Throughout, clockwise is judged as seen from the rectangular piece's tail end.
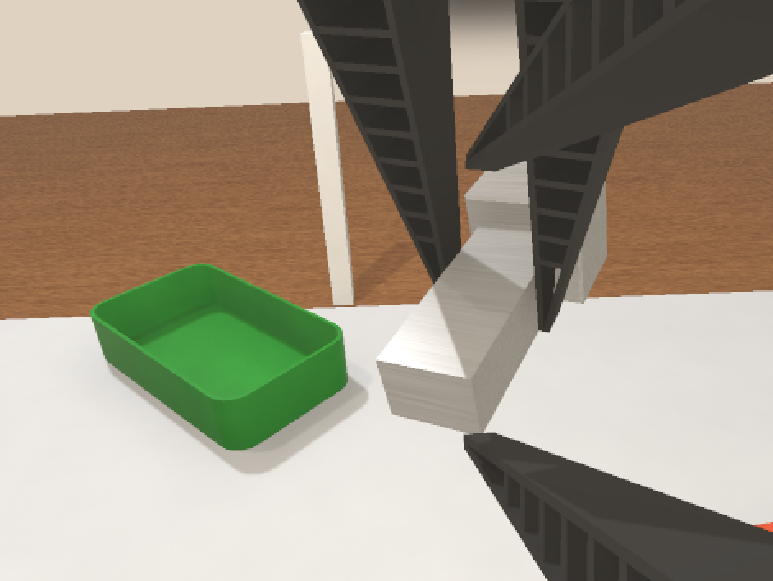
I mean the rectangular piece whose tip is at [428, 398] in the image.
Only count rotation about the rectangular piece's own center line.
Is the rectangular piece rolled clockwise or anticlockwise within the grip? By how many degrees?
5 degrees clockwise
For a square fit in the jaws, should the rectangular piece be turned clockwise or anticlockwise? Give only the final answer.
Anticlockwise
